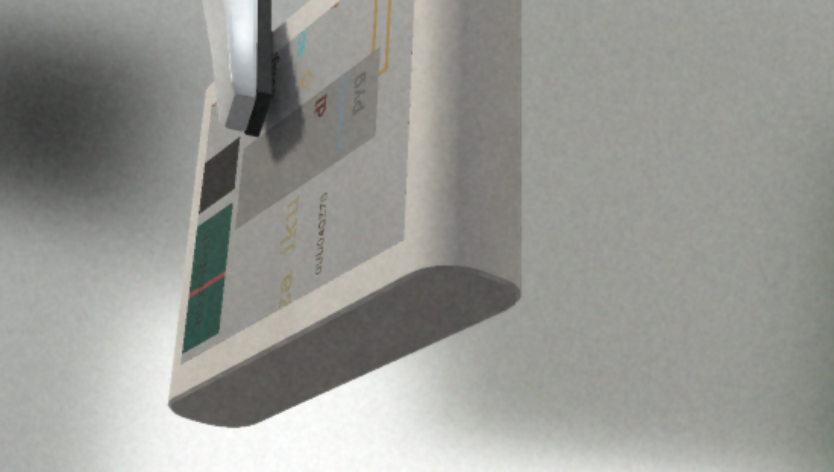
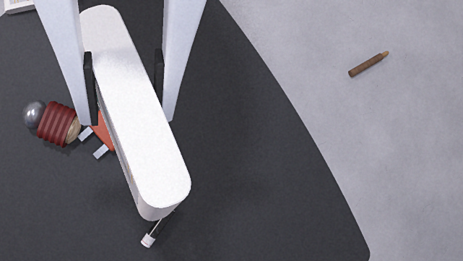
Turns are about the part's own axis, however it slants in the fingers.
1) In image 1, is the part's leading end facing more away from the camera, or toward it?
toward
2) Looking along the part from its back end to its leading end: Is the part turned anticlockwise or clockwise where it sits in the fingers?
anticlockwise
